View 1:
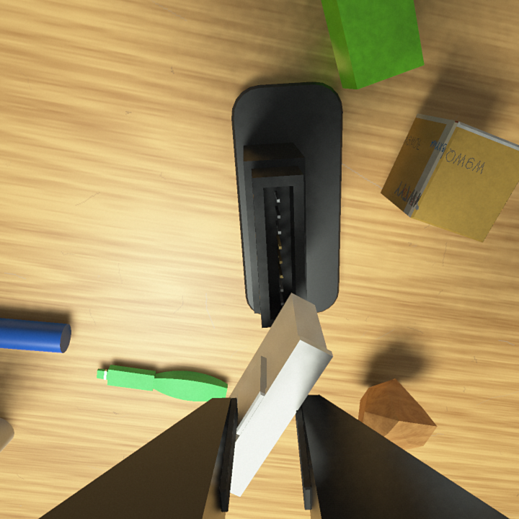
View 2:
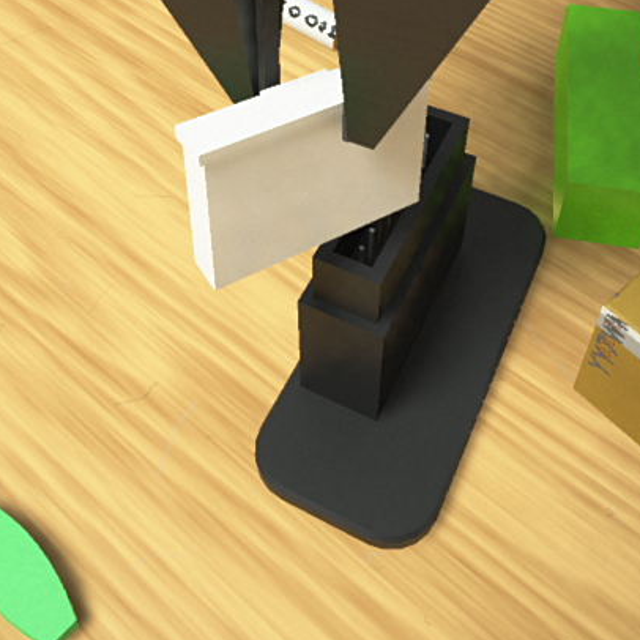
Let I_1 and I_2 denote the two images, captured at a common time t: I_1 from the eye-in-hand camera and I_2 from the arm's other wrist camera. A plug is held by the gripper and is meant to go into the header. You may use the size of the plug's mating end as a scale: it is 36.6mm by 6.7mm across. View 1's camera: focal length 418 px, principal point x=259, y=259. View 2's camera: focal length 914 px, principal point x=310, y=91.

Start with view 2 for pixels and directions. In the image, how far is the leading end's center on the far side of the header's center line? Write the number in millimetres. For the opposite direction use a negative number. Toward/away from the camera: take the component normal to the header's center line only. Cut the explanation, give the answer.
-19
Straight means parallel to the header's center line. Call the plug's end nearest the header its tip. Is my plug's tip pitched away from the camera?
No.
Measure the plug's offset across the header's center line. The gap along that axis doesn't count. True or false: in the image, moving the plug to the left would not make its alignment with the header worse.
False
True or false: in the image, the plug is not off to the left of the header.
False
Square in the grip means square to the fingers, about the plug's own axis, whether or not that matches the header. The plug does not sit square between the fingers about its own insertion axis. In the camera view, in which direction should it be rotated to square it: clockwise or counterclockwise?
Counterclockwise
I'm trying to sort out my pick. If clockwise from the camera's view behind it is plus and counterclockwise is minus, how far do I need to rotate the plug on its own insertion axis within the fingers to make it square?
-31°
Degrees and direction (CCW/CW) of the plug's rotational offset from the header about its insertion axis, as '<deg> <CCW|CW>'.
32 CW
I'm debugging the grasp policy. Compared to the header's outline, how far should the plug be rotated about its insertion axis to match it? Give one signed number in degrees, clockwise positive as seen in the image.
-32°
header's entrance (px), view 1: x=281, y=257
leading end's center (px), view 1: x=267, y=356
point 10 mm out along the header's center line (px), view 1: x=284, y=273
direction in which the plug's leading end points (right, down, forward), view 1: [0.02, -0.29, 0.96]
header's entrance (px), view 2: x=396, y=182
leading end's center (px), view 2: x=310, y=231
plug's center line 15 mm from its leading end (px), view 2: x=310, y=158
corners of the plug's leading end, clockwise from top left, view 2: x=195, y=263, x=393, y=178, x=417, y=202, x=215, y=292
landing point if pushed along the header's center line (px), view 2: x=311, y=269
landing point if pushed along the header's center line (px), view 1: x=266, y=334
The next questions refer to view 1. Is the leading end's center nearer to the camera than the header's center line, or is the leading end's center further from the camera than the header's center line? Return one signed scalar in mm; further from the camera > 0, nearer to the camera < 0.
23
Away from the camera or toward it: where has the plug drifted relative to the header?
Away from it
